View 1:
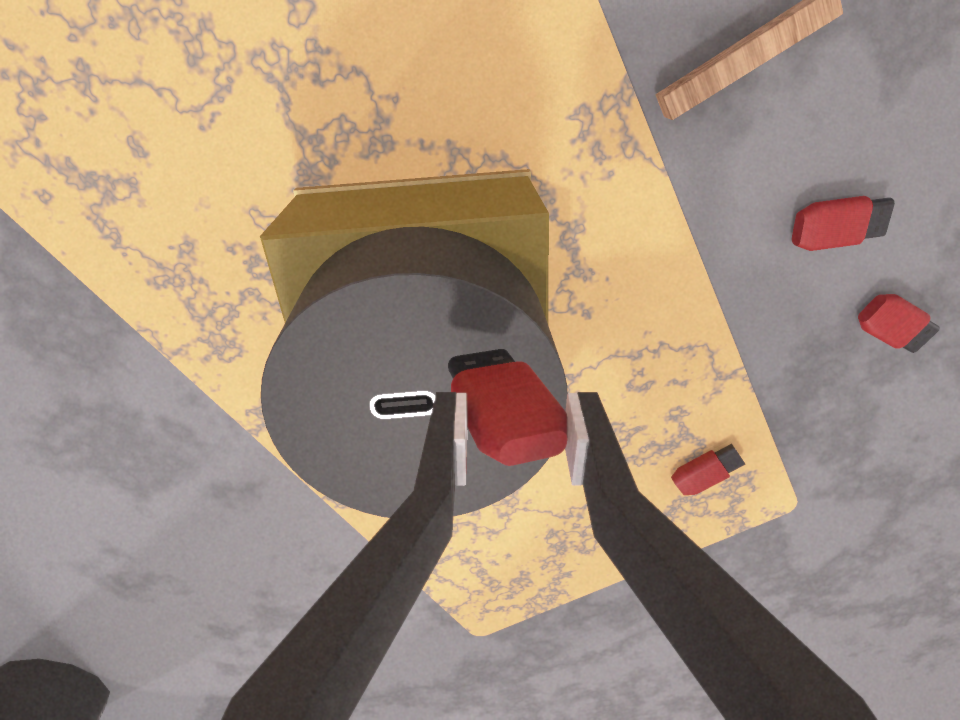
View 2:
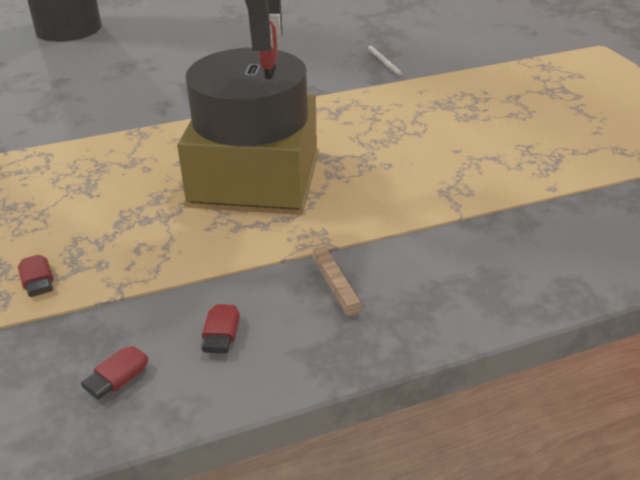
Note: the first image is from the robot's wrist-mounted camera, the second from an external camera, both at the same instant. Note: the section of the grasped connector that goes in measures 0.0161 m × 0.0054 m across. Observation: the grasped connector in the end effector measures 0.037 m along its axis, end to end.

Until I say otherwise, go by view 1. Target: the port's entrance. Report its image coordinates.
(403, 405)
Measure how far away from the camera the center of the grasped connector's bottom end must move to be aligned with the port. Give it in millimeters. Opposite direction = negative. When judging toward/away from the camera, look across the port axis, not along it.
20
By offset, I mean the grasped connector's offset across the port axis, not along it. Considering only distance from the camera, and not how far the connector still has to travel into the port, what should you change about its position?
Move it farther from the camera
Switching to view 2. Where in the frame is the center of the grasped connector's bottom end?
(270, 72)
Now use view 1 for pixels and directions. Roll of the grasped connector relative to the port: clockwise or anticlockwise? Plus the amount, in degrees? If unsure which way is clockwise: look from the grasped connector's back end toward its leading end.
4° clockwise
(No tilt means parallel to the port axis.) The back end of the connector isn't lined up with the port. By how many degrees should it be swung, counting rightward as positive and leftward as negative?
-14°
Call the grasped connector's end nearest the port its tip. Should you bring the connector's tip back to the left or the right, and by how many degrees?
The right, 14°
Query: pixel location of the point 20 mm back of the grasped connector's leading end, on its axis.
(505, 402)
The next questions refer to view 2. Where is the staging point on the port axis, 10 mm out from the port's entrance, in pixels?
(251, 56)
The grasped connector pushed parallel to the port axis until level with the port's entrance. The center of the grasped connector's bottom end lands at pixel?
(271, 83)
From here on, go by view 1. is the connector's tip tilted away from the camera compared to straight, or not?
yes
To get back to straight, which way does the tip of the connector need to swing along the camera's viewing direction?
Toward the camera
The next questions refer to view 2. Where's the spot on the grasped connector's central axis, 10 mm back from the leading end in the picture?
(269, 60)
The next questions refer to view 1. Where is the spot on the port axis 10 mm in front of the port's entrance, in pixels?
(401, 427)
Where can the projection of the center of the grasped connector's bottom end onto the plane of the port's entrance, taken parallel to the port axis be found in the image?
(476, 344)
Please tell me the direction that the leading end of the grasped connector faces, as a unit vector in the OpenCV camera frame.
[-0.30, -0.46, 0.83]
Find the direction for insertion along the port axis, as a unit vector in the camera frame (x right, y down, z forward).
[-0.06, -0.52, 0.85]
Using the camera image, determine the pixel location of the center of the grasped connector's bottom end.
(478, 361)
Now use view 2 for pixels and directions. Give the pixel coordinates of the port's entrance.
(252, 69)
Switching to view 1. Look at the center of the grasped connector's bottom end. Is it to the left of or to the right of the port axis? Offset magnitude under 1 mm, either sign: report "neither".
right
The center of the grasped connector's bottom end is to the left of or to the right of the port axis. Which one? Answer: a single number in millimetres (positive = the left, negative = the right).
-20
